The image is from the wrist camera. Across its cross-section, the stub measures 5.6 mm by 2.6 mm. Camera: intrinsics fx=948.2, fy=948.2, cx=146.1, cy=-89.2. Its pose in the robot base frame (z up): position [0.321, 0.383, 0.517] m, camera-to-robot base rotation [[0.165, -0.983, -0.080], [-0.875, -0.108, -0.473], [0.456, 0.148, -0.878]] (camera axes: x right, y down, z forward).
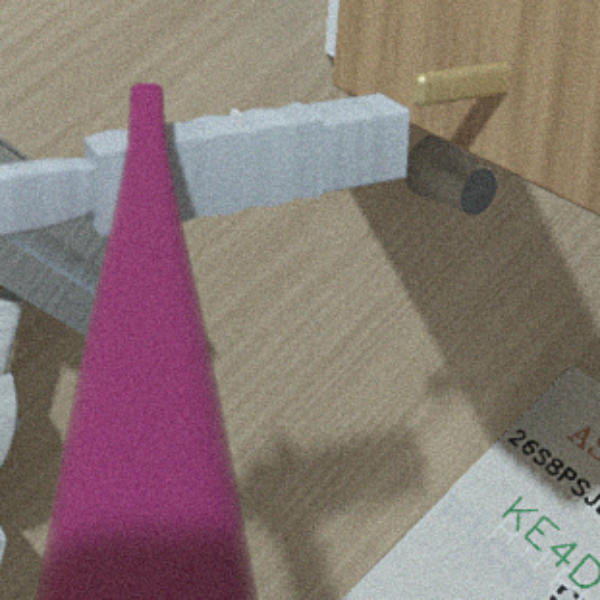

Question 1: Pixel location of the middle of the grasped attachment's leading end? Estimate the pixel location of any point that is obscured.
(393, 134)
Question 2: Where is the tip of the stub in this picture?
(415, 90)
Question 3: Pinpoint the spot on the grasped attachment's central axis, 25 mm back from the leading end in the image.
(239, 160)
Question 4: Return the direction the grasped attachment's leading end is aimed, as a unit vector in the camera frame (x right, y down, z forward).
[0.93, -0.06, 0.35]
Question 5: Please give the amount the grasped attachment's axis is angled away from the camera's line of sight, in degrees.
57
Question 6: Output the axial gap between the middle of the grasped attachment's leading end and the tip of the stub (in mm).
13.7
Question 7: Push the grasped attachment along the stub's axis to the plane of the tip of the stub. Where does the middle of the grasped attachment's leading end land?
(462, 122)
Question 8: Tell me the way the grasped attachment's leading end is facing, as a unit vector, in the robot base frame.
[0.18, -0.98, 0.11]
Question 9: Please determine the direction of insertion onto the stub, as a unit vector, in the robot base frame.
[0.14, -0.99, 0.00]
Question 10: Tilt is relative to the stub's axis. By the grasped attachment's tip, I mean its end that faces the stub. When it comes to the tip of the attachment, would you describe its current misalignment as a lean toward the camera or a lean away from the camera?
Toward
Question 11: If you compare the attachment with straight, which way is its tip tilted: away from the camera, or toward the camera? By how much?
Toward the camera, 7 degrees
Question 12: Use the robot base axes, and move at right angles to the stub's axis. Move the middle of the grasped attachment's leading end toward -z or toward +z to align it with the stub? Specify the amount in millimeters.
10.4 mm -z
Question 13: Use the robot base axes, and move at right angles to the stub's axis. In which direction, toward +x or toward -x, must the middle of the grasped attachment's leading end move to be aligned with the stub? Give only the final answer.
+x
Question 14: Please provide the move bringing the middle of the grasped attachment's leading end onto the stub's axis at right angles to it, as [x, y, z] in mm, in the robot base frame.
[1.6, 0.2, -10.4]
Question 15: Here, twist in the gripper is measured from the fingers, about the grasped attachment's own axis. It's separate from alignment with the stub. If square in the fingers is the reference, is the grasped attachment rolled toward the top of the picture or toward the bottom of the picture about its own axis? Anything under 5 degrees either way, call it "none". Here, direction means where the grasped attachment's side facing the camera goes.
none
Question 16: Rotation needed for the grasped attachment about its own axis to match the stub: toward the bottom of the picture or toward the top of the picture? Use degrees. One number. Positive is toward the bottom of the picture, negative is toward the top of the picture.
0
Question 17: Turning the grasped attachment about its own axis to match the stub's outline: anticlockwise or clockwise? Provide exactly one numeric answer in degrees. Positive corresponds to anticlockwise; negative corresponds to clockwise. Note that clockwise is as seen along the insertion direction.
0
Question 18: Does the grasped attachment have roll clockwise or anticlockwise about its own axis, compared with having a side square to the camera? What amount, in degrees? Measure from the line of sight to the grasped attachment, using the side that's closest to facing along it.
27 degrees clockwise
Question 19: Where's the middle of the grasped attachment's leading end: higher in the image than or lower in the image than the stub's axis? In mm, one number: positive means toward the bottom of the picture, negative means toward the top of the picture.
5.9
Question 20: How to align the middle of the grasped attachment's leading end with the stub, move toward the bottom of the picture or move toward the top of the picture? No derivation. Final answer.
Up
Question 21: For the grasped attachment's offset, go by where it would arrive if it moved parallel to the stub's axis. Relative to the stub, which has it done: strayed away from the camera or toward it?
toward
